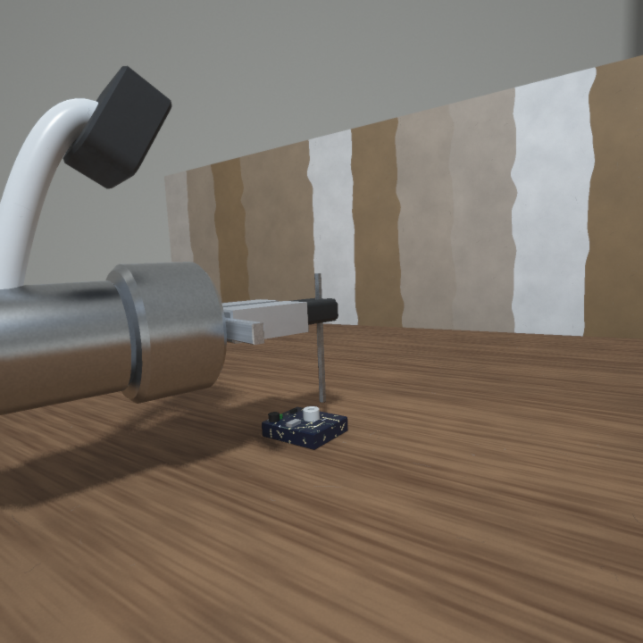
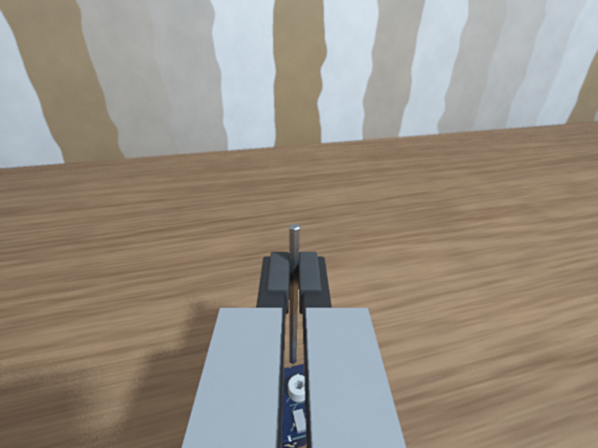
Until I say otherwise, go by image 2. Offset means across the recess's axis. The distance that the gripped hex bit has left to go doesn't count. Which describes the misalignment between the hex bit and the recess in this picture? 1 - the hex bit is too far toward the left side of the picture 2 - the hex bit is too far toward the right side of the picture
1

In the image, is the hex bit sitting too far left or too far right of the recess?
Left

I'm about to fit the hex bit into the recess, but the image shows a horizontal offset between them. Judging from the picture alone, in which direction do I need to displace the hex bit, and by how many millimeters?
Right, 3.0 mm.

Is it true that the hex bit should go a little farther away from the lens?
No

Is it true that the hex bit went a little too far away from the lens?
Yes

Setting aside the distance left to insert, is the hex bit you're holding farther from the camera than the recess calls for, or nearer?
Farther

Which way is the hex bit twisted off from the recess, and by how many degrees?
Clockwise, 14°

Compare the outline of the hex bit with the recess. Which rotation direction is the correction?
Counterclockwise

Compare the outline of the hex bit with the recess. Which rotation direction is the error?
Clockwise
